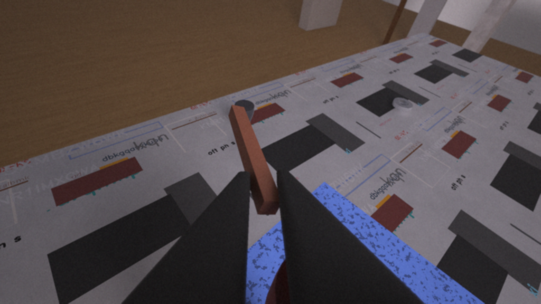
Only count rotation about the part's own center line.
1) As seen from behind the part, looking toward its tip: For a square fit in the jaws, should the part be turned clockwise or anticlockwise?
Anticlockwise

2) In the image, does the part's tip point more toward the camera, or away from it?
Away

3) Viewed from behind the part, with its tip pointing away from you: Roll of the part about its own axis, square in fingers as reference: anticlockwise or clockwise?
Clockwise
